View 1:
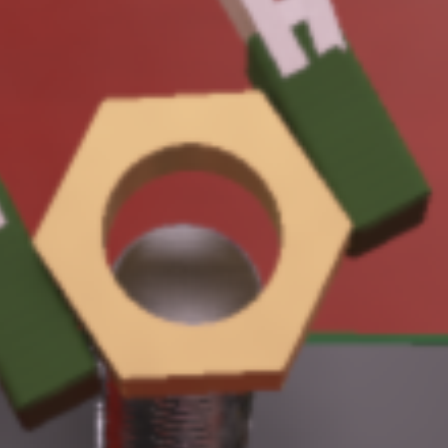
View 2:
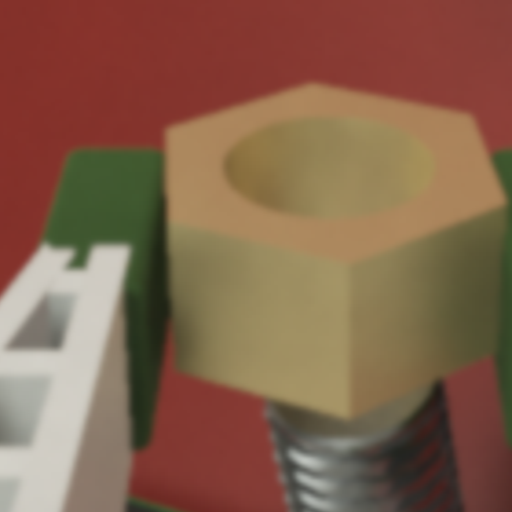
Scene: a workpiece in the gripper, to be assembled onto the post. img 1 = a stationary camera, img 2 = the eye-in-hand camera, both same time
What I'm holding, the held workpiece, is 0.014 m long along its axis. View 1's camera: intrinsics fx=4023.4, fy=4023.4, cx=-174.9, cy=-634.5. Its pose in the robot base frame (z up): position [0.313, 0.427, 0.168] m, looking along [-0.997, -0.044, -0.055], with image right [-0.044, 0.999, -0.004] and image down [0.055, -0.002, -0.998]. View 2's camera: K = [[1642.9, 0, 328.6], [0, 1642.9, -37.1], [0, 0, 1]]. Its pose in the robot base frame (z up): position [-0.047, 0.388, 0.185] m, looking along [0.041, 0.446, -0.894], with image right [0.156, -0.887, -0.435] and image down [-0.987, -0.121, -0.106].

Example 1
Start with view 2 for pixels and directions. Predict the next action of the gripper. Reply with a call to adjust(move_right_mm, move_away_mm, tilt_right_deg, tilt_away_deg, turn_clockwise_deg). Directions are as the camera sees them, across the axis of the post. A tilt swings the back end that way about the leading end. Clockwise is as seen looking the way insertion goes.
adjust(0.8, 0.3, -10, -9, 0)
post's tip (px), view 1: (185, 296)
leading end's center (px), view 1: (193, 258)
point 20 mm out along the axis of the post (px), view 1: (193, 214)
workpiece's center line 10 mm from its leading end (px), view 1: (192, 240)
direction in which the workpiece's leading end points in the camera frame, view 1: [0.09, 0.38, 0.92]
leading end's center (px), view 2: (329, 310)
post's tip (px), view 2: (351, 373)
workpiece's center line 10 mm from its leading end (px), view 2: (329, 204)
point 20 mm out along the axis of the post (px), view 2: (315, 192)
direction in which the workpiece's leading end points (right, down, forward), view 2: [0.00, 0.93, 0.37]
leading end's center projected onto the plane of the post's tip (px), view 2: (342, 378)
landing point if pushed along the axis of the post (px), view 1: (190, 289)
